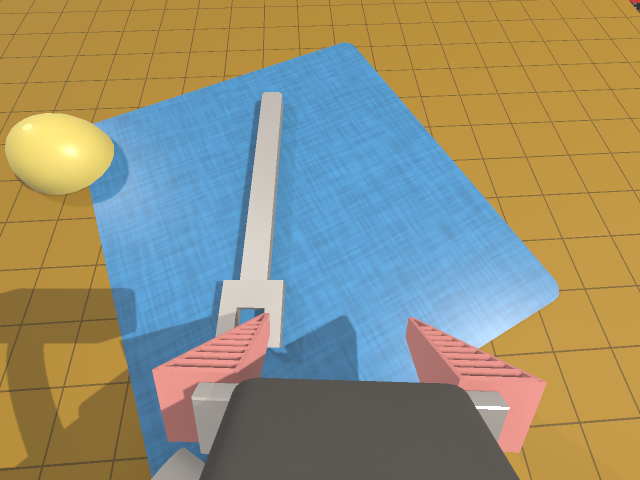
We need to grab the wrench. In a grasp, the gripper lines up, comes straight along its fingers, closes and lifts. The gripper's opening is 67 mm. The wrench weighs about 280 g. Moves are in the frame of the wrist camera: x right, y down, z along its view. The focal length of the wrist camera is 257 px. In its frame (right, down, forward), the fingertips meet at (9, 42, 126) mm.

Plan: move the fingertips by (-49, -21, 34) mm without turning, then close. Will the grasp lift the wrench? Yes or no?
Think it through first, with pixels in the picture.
Open fingertips: (202, 271) and (309, 275)
Their height above the table: 8 mm
Way in: clear.
The fingers overlap it by 6 mm from their tips.
Width at the pads: 35 mm
Once gripped, the pads press on it head-on.
Weight: about 280 g
Center of mass: (262, 208)
The pads can hold that.
Answer: Yes
